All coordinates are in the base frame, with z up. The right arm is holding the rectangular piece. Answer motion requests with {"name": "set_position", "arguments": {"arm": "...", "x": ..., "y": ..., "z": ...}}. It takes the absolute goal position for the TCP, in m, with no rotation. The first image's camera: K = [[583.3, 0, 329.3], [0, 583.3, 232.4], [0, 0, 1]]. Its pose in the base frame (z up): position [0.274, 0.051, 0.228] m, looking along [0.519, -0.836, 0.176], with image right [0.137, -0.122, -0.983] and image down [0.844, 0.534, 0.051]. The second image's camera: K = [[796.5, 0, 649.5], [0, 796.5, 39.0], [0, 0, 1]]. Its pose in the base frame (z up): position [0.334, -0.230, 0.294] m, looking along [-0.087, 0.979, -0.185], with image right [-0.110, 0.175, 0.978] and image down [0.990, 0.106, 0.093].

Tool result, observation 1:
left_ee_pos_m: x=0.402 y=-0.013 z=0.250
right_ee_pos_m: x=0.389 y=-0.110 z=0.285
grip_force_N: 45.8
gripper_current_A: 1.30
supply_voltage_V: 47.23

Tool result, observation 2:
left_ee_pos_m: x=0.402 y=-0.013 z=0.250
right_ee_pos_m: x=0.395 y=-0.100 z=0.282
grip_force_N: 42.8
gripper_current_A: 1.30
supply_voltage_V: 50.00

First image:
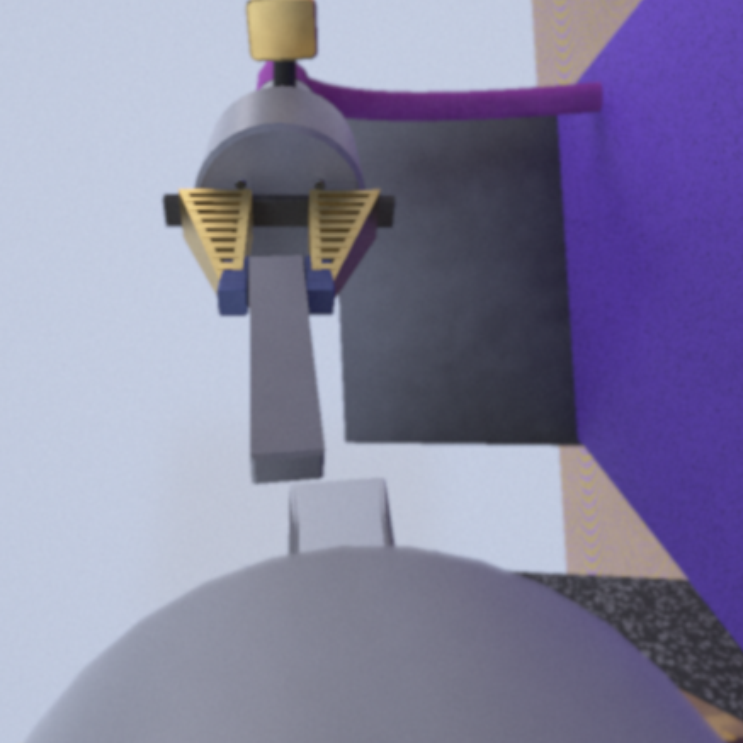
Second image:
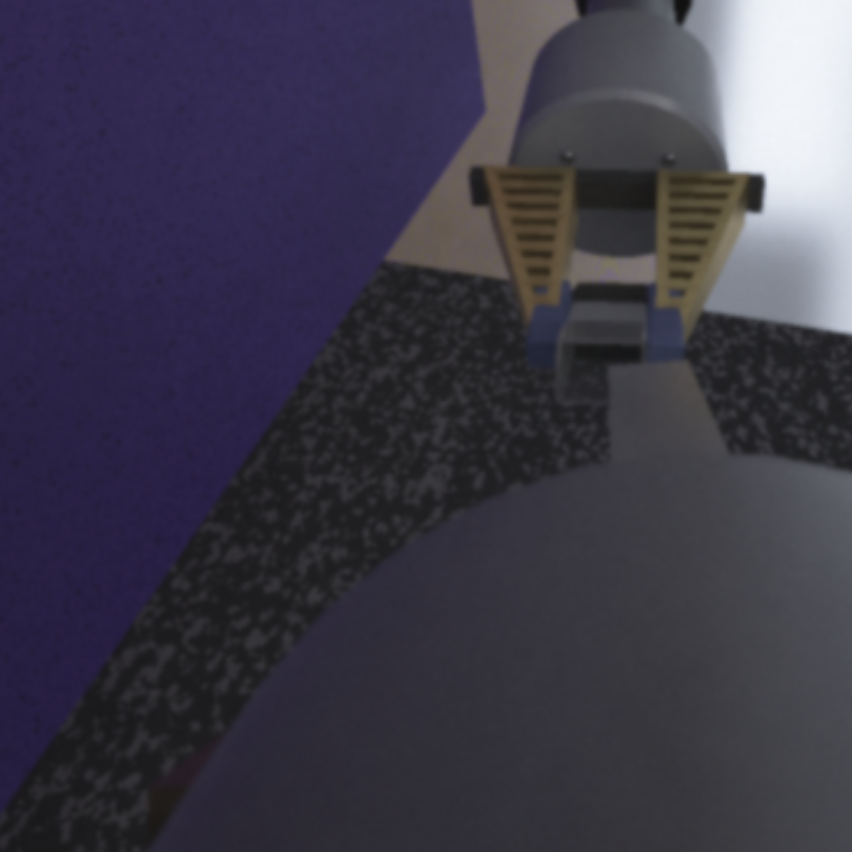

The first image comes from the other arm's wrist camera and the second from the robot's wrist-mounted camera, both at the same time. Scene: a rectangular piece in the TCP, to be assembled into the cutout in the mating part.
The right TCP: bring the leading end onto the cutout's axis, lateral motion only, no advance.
{"name": "set_position", "arguments": {"arm": "right", "x": 0.395, "y": -0.102, "z": 0.270}}
